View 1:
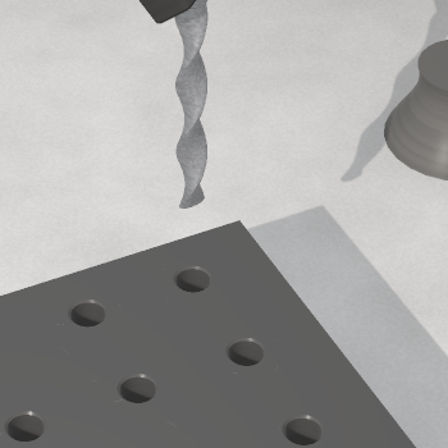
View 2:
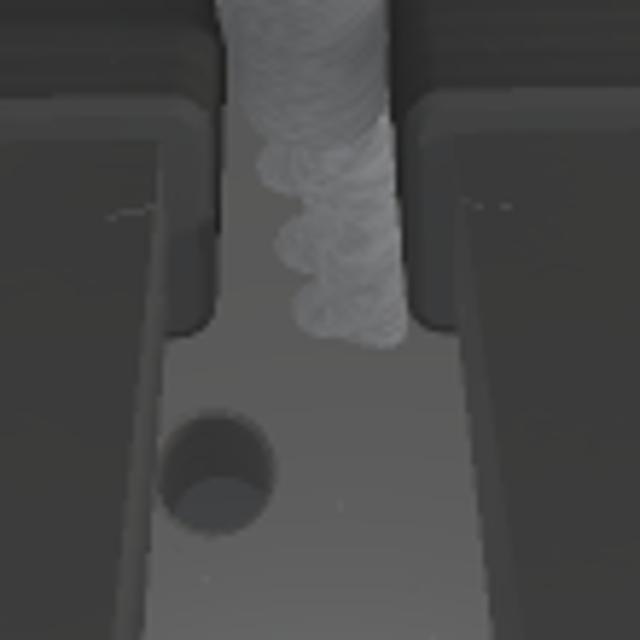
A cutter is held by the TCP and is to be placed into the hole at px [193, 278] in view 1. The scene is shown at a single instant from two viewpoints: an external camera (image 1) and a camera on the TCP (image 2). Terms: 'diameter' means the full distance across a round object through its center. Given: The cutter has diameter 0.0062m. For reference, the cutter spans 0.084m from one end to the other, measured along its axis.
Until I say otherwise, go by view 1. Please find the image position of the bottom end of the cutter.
(191, 201)
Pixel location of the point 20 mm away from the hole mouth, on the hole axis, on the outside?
(194, 205)
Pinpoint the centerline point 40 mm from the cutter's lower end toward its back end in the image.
(191, 30)
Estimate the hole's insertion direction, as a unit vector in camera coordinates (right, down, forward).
[-0.01, 0.77, 0.64]
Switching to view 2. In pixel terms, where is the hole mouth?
(211, 471)
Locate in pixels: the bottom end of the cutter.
(351, 313)
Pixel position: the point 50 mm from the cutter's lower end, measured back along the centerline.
(310, 56)
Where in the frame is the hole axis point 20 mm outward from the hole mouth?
(199, 404)
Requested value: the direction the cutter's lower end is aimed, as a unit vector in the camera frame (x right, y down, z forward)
[0.05, 0.34, 0.94]
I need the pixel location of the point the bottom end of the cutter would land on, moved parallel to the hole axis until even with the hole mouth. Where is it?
(348, 421)
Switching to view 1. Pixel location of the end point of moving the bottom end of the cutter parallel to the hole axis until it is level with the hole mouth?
(190, 308)
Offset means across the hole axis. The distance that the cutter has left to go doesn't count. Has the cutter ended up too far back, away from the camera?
No
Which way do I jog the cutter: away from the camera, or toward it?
away
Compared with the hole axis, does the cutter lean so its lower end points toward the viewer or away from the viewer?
Toward
